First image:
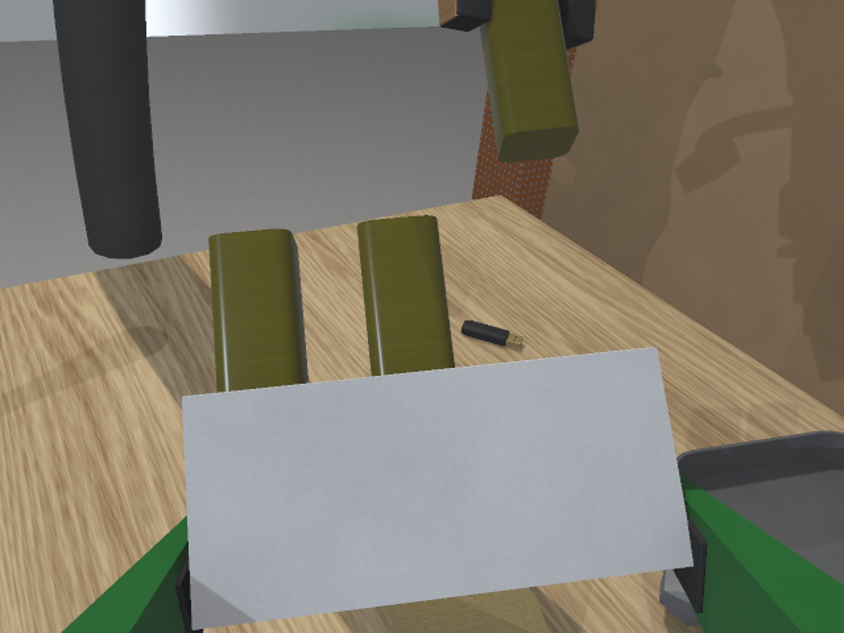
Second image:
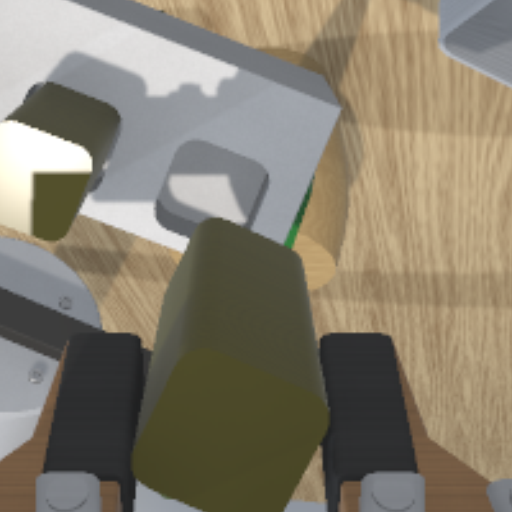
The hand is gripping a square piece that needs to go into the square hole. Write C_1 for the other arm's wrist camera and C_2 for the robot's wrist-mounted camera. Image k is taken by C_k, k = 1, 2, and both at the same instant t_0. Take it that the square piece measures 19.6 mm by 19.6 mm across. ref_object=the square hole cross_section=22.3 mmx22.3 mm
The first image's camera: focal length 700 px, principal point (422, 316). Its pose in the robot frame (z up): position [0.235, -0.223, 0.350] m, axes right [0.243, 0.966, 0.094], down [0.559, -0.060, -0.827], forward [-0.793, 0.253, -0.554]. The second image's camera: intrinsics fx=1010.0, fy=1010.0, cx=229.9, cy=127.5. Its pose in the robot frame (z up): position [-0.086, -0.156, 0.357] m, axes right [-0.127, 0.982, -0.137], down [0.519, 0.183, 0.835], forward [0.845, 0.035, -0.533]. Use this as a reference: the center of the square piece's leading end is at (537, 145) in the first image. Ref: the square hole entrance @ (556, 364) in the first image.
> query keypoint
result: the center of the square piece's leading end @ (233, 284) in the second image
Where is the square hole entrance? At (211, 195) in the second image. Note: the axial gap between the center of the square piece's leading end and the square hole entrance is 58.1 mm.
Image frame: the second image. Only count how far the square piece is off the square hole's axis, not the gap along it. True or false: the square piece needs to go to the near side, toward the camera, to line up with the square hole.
False
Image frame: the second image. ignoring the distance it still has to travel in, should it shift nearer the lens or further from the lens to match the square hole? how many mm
further from the lens, 1.0 mm
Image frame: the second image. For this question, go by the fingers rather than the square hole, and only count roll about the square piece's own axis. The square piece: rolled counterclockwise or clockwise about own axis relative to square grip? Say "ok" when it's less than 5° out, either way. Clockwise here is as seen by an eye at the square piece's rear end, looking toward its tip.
Clockwise
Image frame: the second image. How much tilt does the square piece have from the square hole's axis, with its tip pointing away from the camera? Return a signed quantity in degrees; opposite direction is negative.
-0.6
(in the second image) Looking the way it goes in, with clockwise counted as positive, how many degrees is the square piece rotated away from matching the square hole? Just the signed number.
+3.4
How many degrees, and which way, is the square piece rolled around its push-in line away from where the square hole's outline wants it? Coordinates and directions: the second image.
3.4° clockwise.
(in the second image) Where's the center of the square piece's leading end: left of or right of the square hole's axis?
Right
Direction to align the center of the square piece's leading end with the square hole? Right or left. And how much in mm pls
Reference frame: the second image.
4.8 mm left
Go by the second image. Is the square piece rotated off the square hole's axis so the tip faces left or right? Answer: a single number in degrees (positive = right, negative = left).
0.5
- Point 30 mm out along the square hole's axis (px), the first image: (539, 246)
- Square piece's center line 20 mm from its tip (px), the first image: (526, 75)
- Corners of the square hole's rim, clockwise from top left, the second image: (183, 132), (276, 168), (239, 257), (147, 222)
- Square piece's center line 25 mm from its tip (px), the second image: (231, 347)
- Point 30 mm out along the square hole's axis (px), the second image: (208, 237)
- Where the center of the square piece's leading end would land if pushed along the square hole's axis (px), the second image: (233, 192)
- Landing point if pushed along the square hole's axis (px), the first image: (570, 363)
